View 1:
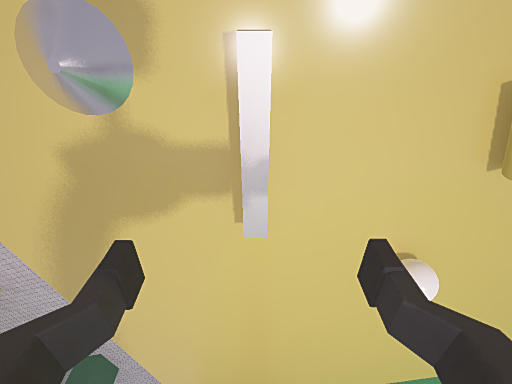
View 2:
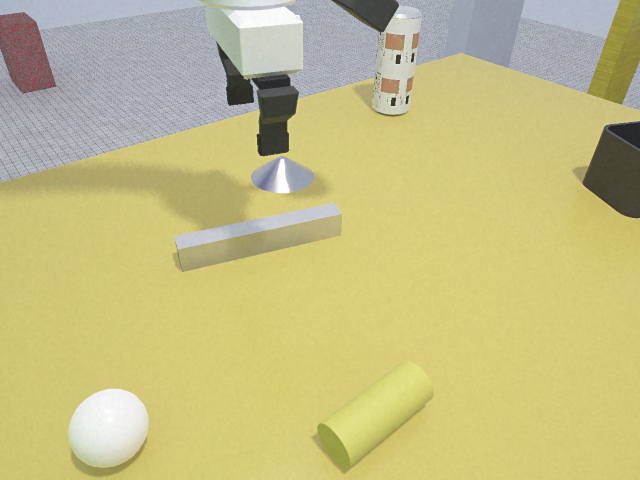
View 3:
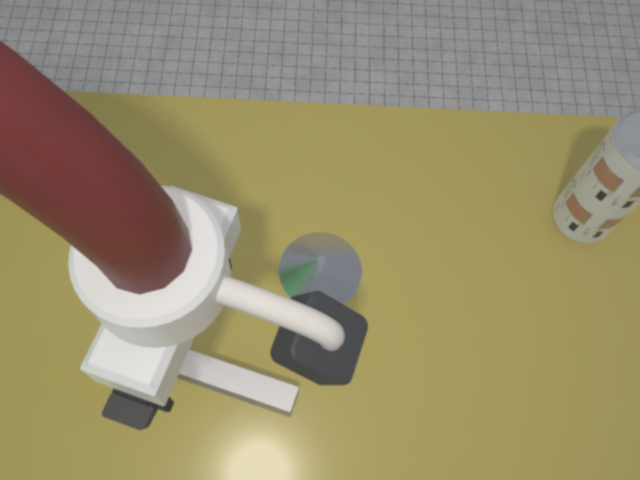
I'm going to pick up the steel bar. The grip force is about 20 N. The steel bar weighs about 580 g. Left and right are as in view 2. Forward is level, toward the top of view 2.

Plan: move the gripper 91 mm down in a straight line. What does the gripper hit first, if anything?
Nothing
